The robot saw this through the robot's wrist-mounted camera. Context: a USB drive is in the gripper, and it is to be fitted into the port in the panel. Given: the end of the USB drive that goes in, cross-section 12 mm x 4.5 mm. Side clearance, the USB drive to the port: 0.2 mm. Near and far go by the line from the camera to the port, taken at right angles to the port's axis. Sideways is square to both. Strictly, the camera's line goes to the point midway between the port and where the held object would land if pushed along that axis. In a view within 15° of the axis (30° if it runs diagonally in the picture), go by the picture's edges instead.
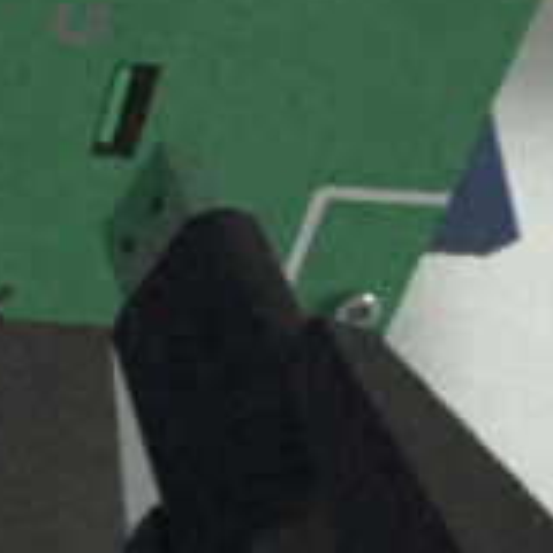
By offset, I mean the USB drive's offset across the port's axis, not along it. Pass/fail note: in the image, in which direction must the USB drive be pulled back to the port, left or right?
Right

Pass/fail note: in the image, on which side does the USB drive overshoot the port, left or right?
Left

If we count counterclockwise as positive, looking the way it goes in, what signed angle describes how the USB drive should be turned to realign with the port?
16°

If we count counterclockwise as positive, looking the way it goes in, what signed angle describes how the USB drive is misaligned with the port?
-16°

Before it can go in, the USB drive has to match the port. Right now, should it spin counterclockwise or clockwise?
counterclockwise
